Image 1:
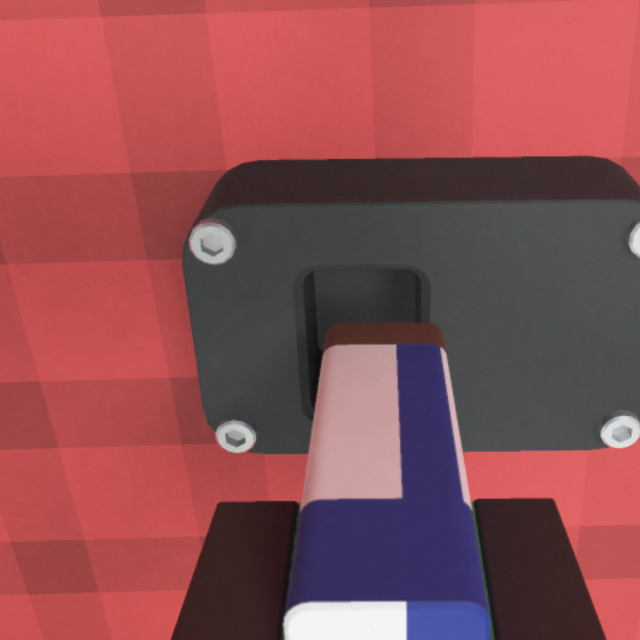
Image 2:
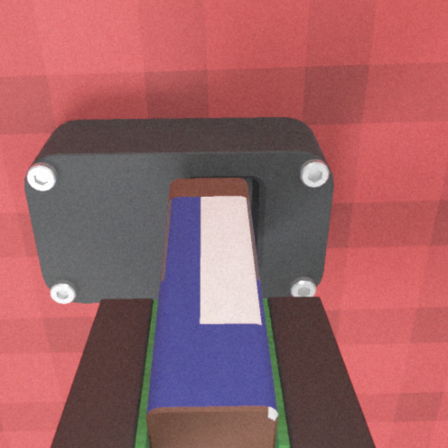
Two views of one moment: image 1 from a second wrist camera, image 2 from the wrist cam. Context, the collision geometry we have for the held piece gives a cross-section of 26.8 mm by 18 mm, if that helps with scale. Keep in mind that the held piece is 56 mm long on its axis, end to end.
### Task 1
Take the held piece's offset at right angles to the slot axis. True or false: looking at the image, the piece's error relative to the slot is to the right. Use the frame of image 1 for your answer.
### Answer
True
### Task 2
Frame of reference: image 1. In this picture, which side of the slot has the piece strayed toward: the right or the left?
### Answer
It has strayed toward the right.
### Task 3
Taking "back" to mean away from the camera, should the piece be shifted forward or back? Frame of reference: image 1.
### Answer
forward
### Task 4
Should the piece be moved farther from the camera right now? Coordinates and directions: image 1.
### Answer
No
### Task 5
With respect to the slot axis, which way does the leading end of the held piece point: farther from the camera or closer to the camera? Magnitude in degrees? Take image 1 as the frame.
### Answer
Farther, 4.0°
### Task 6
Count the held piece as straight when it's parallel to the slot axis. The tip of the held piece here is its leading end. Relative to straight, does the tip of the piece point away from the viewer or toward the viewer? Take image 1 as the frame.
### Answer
away
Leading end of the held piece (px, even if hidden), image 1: (385, 397)
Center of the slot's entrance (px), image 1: (363, 349)
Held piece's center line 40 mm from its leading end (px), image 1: (387, 587)
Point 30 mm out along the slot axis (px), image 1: (359, 473)
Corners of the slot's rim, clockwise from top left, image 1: (301, 274), (421, 272), (419, 417), (310, 418)
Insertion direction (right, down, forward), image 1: [0.00, -0.46, 0.89]
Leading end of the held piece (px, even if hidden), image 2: (209, 223)
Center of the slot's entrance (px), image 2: (222, 227)
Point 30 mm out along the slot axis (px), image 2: (227, 313)
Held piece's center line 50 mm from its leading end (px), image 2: (212, 425)
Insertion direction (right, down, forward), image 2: [0.00, -0.46, 0.89]
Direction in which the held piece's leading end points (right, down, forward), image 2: [-0.01, -0.52, 0.86]
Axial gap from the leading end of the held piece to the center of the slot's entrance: 6 mm
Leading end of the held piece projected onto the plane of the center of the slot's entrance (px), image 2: (209, 210)
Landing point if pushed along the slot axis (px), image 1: (384, 376)
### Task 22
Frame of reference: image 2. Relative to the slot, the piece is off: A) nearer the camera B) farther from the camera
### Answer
A
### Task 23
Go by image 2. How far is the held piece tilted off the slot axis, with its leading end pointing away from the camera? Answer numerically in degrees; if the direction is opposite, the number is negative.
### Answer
-4.0
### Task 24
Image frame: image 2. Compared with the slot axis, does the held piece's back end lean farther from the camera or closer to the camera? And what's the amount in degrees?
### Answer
Farther, 4.0°
